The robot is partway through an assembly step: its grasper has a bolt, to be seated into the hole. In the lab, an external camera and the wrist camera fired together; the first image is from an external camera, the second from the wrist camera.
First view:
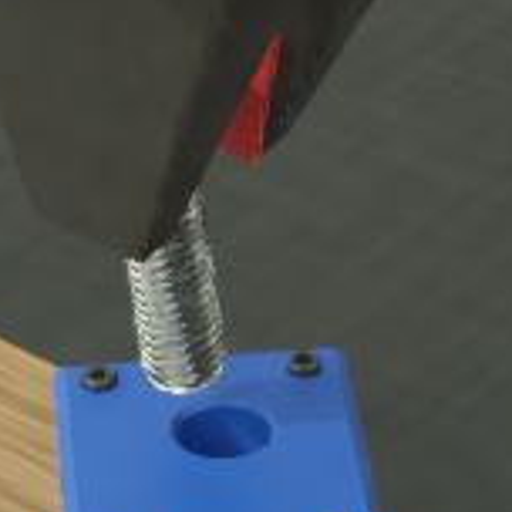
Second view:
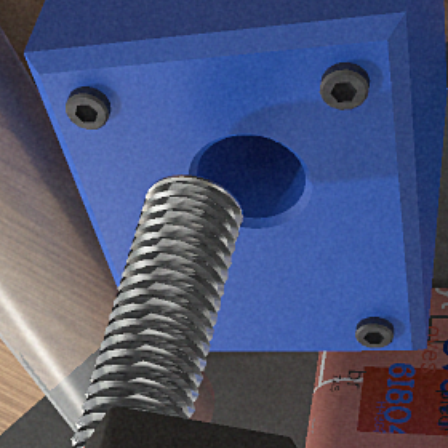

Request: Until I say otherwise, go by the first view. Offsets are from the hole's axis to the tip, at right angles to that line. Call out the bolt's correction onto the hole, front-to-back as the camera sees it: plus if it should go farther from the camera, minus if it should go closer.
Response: -3.1 mm
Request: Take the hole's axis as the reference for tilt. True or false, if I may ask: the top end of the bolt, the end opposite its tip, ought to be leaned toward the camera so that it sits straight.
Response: False
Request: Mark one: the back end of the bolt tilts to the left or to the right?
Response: left
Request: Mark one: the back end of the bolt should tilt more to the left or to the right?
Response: right
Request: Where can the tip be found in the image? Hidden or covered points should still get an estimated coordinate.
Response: (186, 368)
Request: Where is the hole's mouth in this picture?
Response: (223, 427)
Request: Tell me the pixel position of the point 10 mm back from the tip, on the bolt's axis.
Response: (176, 303)
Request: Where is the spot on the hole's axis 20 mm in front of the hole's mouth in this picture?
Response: (216, 281)
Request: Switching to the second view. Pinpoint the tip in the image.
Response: (195, 205)
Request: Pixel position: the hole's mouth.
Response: (249, 183)
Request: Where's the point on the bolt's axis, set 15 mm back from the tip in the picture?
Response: (158, 335)
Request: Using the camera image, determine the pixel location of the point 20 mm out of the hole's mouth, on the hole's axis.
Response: (217, 334)
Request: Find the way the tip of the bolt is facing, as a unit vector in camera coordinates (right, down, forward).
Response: [0.25, -0.89, 0.38]
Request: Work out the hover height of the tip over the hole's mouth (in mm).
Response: 6.4 mm
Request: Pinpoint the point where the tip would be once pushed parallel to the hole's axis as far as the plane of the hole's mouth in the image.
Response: (206, 160)
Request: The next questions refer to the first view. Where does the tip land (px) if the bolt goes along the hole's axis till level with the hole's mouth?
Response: (188, 413)
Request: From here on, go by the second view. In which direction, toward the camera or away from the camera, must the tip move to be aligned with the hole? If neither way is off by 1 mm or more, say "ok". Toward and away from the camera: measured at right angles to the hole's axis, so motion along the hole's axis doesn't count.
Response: Away
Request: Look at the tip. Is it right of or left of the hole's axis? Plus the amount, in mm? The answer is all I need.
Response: Left, 4.8 mm
